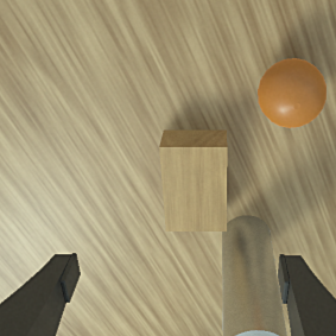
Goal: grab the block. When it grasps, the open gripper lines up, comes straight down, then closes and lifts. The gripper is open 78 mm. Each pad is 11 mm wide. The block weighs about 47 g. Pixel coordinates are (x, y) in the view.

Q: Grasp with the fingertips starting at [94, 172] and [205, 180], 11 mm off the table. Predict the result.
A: A finger hits the block on the way in.
